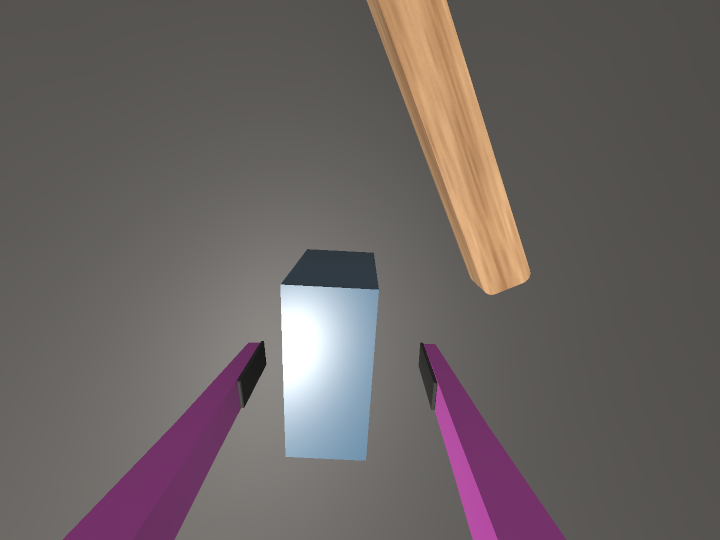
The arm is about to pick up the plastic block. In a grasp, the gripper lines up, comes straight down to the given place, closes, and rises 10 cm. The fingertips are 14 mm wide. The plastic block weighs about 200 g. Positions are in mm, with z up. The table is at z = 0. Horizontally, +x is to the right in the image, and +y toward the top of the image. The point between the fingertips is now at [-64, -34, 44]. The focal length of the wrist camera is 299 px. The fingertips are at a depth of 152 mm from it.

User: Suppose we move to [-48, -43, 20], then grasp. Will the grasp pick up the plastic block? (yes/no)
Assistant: no
